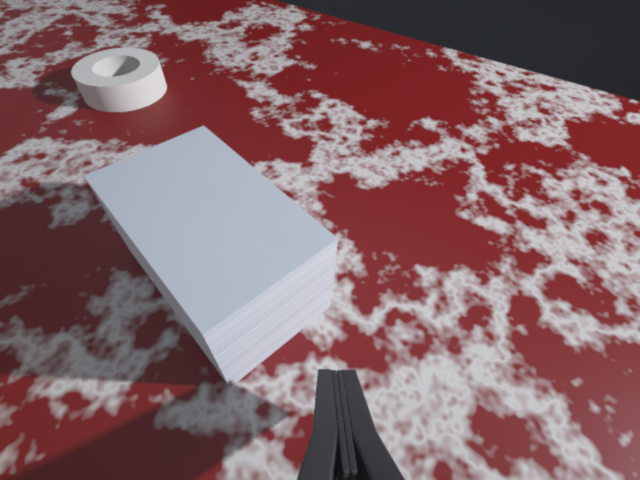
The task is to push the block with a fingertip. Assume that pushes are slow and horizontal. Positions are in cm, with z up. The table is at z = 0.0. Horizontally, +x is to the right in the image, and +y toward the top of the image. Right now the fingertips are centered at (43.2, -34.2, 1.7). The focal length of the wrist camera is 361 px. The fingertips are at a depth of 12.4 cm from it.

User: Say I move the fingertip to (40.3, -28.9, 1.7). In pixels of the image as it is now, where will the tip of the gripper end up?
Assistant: (264, 262)

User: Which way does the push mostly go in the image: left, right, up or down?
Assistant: up

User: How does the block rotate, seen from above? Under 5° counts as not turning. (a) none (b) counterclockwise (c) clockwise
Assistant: b

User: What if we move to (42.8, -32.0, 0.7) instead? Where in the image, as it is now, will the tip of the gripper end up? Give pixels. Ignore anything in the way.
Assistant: (321, 340)

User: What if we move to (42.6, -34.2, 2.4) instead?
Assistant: (316, 382)

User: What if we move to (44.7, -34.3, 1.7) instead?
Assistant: (379, 393)

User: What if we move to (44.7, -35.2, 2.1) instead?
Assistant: (384, 418)
